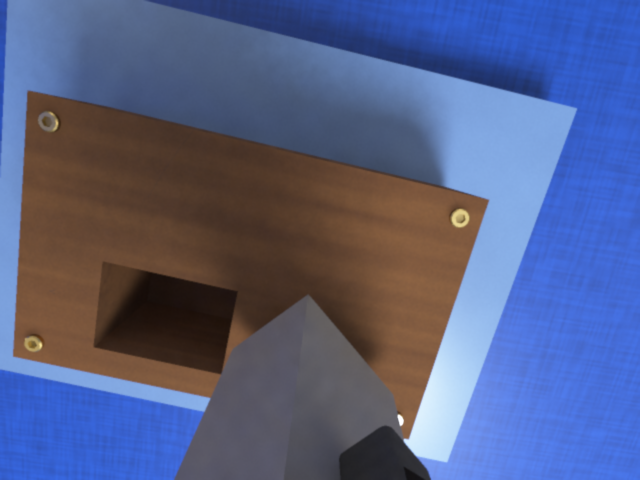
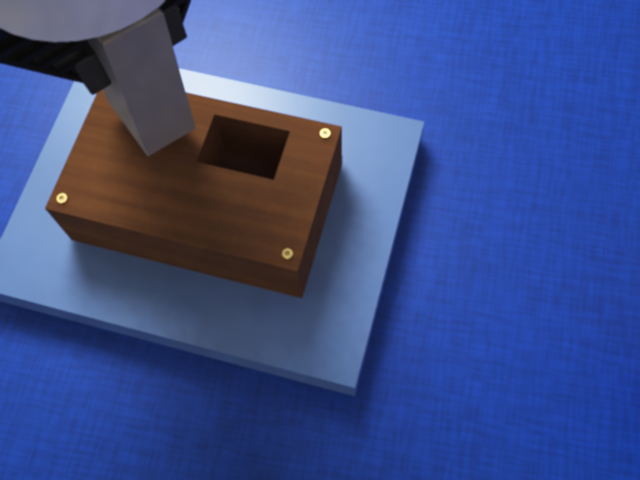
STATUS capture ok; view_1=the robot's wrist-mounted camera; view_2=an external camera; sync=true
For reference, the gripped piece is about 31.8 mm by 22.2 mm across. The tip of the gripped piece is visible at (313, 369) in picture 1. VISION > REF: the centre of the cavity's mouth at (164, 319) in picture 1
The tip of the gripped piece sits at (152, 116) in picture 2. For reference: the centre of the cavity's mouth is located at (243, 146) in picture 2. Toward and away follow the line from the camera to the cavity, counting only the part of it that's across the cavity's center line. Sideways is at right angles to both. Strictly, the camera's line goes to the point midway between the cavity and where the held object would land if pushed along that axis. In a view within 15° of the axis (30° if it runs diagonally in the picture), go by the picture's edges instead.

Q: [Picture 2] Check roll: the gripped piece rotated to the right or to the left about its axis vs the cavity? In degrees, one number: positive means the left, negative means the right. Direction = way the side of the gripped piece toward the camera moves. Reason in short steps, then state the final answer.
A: Across its tip, its midline runs from (129, 128) to (174, 103)
Matched to the cavity, that would run from (143, 137) to (161, 95)
So it's rolled about 39° to the left
Answer: 39
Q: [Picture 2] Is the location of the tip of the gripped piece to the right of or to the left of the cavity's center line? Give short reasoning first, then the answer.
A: Tip at (152, 116), cavity at (243, 146)
Gap along the axis ≈ 6.8 mm
Pushed straight in, it lands at (156, 124)
Its miss has a component of 75.7 px to the left
Scale that way ≈ 2.46 px/mm
Offset = 75.7 / 2.46 = 30.8 mm
Answer: Left
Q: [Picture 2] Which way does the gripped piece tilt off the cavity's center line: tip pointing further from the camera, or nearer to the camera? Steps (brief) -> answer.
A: Tip at (152, 116)
50 mm back along its center line: (121, 33)
If it were straight, that would be at (118, 38)
The difference has a component of 3.9 px further from the camera
At about 2.32 px/mm, that's 3.9 / 2.32 = 1.7 mm
Its back end leans asin(1.7 / 50) = 2° that way, so its tip points nearer to the camera
Answer: Nearer
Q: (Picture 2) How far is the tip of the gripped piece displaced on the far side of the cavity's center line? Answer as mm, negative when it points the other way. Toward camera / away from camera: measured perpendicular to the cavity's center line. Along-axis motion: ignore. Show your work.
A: Picture 2: tip at (152, 116), cavity at (243, 146)
Picture 1: tip at (313, 369), cavity at (164, 319)
Let g be the gap along the axis, d the offset away from picture 2's camera, and s the offset to the right in picture 2
s ≈ -30.7 mm
In picture 2 it looks 20.3 mm out along the axis: 0.51 g + 0.86 d + 0.08 s = 20.3
In picture 1 it looks 33.1 mm across the axis (right is positive): 0.91 d - 0.41 s = 33.1
Solving: g = 6.6 mm, d = 22.5 mm
Answer: 22.5
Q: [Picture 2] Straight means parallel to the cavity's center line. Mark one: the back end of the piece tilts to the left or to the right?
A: right
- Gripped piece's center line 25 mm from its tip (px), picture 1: (308, 454)
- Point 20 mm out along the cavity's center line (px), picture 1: (123, 362)
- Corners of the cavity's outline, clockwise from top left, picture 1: (102, 261), (237, 291), (221, 374), (93, 347)
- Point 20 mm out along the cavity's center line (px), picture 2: (236, 120)
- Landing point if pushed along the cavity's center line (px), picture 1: (314, 355)
